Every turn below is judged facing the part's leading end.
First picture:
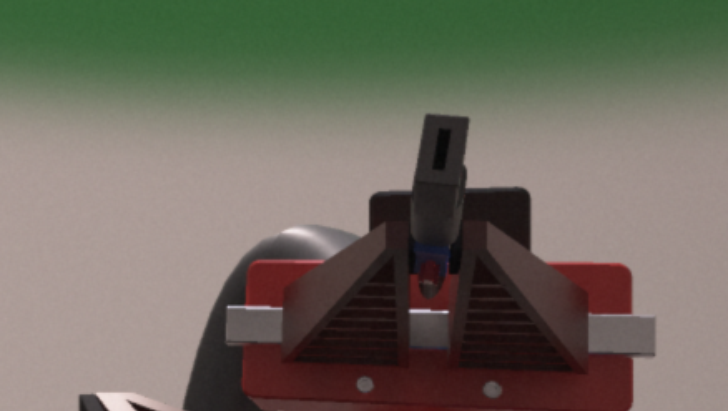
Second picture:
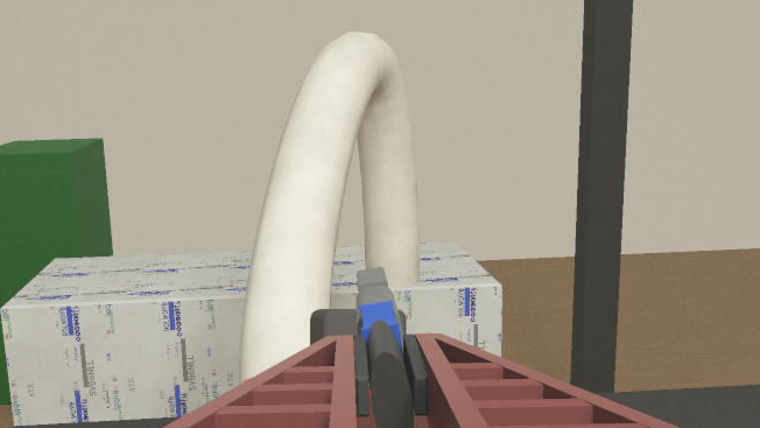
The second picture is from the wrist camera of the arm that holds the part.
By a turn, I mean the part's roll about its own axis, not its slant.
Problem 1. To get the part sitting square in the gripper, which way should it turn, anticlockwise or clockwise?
Anticlockwise
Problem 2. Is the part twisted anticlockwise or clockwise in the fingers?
Clockwise
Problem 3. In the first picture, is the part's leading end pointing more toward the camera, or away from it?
Toward
